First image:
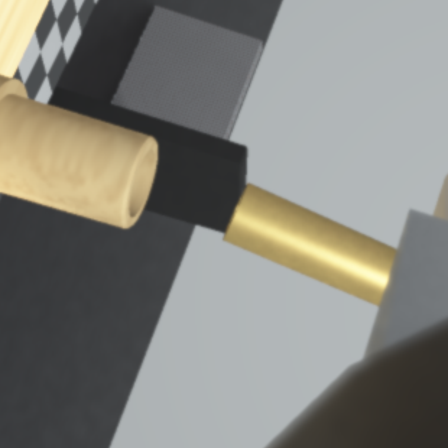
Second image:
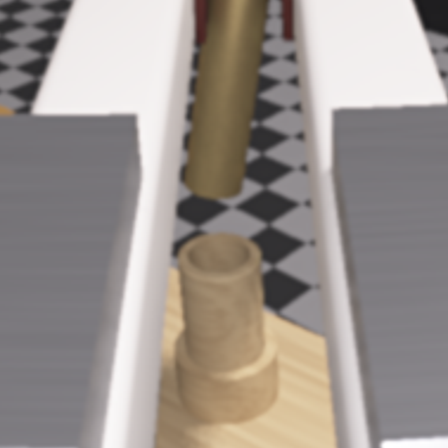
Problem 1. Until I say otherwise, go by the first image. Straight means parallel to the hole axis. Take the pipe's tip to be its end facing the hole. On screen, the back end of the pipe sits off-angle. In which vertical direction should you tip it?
Up
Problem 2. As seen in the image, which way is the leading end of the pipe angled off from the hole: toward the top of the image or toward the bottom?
top
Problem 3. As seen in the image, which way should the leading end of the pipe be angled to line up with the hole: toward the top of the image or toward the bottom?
bottom
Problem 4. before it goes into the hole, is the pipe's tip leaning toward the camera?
yes
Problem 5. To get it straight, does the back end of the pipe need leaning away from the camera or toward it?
Toward the camera
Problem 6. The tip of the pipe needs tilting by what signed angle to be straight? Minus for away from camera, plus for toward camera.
-9°
